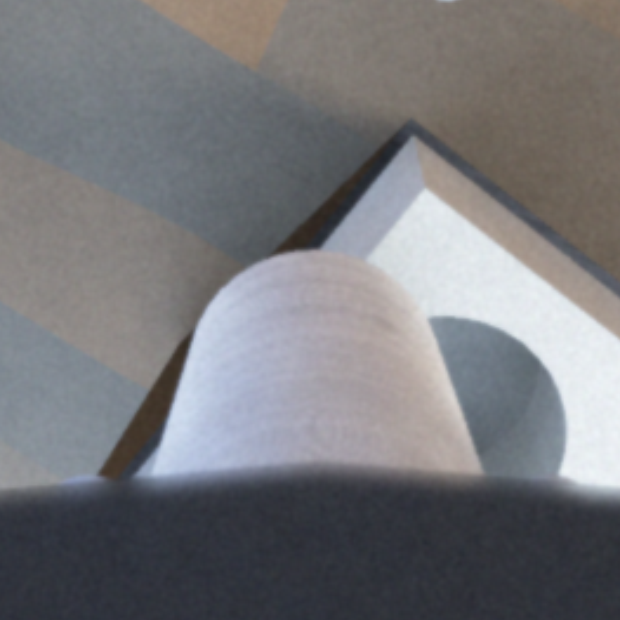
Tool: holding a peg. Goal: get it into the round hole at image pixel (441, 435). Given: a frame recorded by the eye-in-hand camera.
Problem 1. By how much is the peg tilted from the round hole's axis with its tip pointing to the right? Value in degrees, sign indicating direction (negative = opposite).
-1
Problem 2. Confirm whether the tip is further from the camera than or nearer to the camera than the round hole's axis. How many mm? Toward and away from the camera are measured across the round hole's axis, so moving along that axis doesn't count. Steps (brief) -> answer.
Tip at (314, 374), round hole at (441, 435)
Gap along the axis ≈ 7.6 mm
Pushed straight in, it lands at (314, 354)
Its miss has a component of 89.3 px nearer to the camera
Scale that way ≈ 7.42 px/mm
Offset = 89.3 / 7.42 = 12.0 mm
Final answer: 12.0 mm nearer
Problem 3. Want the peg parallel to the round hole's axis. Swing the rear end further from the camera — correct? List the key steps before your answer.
If it were straight, the peg would be seen about 19° from end-on
It's seen about 14° from end-on
Its rear end leans 19 - 14 = 5° nearer to the camera, so its tip points further from the camera
Final answer: yes
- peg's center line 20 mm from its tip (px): (315, 416)
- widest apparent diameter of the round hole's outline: 250 px
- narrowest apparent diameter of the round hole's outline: 234 px
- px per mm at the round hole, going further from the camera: 7.3
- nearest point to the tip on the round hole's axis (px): (445, 457)
